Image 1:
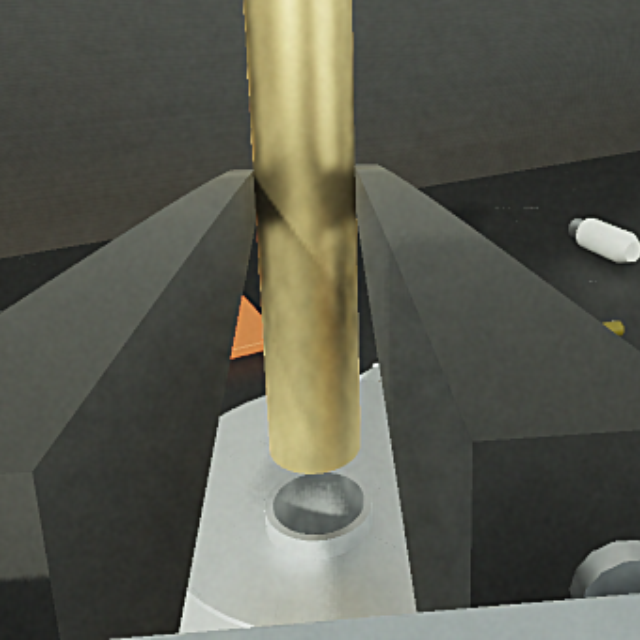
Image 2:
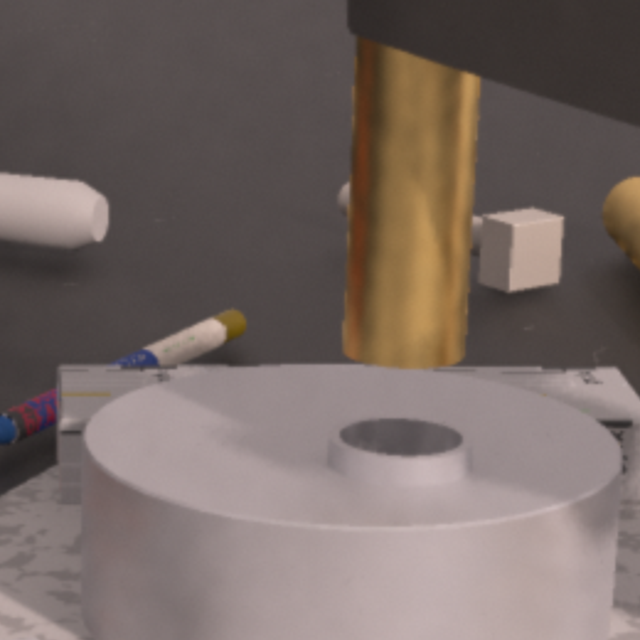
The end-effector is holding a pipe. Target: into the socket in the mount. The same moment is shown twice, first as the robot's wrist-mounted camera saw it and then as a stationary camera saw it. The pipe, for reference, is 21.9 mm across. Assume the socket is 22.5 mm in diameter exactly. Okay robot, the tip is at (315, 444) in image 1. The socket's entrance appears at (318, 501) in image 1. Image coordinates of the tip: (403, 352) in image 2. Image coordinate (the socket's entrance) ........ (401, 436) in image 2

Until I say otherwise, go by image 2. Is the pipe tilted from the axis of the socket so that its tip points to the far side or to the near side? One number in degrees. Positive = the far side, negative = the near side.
-0.2
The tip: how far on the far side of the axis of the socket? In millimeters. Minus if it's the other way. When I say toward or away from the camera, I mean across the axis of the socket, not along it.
-0.1
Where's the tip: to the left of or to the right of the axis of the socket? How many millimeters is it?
Left, 0.2 mm
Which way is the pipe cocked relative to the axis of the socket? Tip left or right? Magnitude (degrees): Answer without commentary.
Left, 0.3 deg
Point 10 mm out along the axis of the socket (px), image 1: (317, 466)
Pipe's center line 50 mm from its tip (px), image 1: (307, 248)
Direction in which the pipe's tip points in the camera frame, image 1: [0.01, 0.97, 0.26]
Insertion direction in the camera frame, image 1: [0.02, 0.97, 0.25]
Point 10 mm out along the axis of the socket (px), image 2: (403, 383)
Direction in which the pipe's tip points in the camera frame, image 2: [-0.04, 0.95, 0.32]
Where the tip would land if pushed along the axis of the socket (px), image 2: (400, 437)
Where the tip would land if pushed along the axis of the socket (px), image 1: (317, 501)
